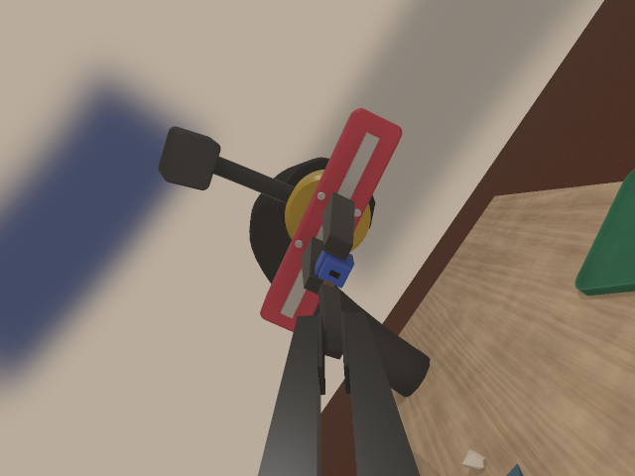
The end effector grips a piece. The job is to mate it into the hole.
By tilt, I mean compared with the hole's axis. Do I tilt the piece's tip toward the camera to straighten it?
No.

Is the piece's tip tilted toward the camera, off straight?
Yes.

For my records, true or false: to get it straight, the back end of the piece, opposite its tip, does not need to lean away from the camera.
True

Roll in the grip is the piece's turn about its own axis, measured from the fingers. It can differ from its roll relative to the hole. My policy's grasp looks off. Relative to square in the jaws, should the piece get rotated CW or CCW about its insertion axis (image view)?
CCW

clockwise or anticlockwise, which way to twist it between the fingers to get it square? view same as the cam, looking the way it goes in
anticlockwise

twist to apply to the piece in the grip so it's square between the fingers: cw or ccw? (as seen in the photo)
ccw

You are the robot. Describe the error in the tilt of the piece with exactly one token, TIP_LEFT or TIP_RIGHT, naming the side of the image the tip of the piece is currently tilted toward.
TIP_LEFT

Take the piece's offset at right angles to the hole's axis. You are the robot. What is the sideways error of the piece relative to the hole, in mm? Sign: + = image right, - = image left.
-2.7 mm

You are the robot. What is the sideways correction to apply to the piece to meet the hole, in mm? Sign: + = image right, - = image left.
+2.7 mm

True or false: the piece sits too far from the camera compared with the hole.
False

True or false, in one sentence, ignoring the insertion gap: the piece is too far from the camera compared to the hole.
False, it is not too far from the camera.
